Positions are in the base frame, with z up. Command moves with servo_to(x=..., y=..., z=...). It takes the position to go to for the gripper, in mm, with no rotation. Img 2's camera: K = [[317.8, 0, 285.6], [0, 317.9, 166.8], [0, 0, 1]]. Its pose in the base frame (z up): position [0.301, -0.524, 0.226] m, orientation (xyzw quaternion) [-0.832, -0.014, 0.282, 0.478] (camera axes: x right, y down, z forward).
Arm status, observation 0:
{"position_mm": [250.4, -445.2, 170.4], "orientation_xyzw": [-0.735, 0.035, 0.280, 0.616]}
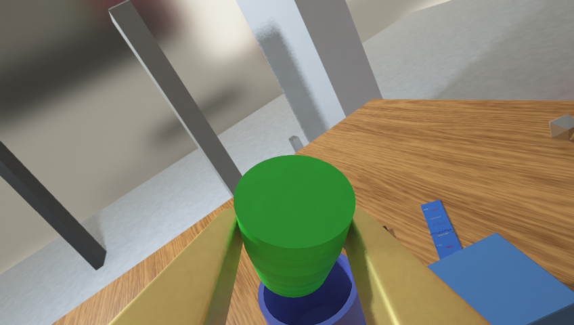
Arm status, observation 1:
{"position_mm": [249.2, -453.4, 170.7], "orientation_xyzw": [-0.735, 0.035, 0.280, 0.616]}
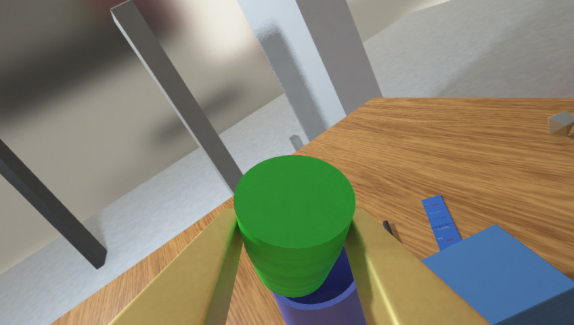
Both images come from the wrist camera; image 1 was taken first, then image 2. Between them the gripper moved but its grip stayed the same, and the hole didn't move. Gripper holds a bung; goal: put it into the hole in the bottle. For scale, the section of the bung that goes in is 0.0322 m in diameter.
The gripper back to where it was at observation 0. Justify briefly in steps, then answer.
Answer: Now at [249.2, -453.4, 170.7]
Move by [1.2, 8.2, -0.3]
x: 249.2 + 1.2 = 250.4
y: -453.4 + 8.2 = -445.2
z: 170.7 - 0.3 = 170.4
=> servo_to(x=250.4, y=-445.2, z=170.4)

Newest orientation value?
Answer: [-0.735, 0.035, 0.280, 0.616]
